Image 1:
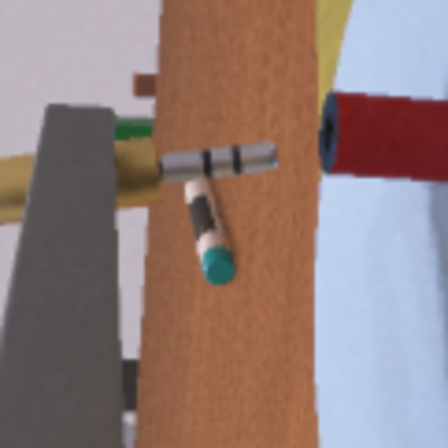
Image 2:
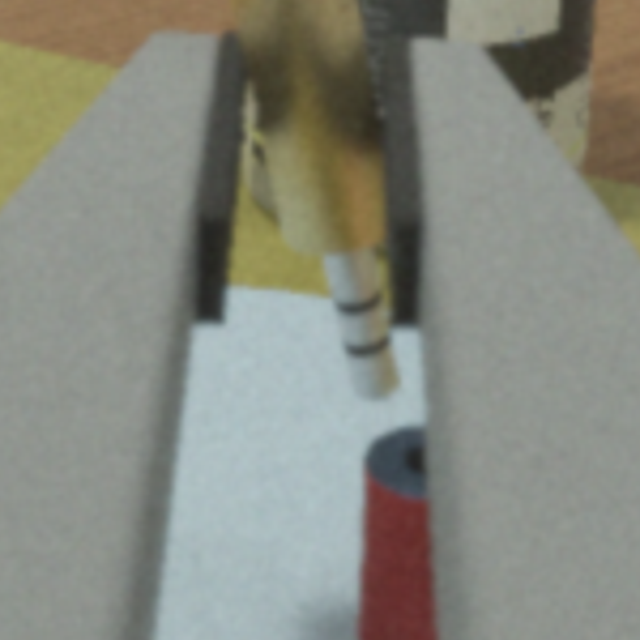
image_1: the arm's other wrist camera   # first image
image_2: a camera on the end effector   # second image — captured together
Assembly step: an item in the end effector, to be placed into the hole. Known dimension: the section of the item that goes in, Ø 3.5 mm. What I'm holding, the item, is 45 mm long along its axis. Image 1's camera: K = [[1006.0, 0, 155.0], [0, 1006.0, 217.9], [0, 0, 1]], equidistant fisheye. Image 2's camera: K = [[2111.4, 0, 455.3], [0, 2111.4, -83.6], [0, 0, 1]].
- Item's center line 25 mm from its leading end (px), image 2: (311, 83)
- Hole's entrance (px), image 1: (328, 132)
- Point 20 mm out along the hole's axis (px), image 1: (158, 121)
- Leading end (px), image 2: (378, 392)
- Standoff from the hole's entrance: 5.7 mm
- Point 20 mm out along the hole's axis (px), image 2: (444, 212)

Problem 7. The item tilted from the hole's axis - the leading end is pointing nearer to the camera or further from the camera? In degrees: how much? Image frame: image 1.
Nearer, 6.8 degrees

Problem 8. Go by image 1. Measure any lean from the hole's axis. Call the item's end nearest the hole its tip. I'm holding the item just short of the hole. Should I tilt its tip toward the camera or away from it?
Away from the camera.
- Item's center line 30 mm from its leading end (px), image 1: (28, 187)

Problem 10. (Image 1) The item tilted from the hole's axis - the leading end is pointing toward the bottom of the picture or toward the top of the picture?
Up

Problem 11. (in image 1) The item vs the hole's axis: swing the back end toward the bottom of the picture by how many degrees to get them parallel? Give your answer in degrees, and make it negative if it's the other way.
-11.0
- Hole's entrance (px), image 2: (431, 460)
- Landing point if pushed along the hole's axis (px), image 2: (375, 461)

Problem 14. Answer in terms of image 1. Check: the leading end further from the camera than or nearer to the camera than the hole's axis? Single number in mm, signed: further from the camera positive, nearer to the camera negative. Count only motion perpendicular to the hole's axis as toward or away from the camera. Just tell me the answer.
2.7

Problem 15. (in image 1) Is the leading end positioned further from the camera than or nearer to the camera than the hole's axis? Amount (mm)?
Further, 2.7 mm
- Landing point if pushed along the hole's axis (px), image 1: (322, 158)
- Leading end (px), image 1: (275, 155)

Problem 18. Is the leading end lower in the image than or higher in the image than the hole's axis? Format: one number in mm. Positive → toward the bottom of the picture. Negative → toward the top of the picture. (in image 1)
3.0

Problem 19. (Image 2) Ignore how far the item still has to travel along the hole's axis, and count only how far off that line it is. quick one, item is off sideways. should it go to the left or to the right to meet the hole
to the right

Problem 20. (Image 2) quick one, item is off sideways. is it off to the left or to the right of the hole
to the left
